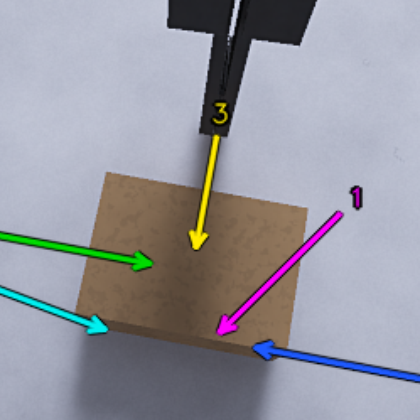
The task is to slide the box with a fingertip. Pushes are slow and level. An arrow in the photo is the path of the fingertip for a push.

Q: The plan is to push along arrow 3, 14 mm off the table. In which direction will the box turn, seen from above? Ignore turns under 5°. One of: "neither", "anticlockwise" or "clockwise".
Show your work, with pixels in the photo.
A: The push goes from (216, 137) to (196, 247).
In the photo, it goes mostly down.
The center of mass is at (191, 268).
The push's line passes through the center of mass.
Pushing down, through the center of mass, slides it with almost no turn.
Answer: neither
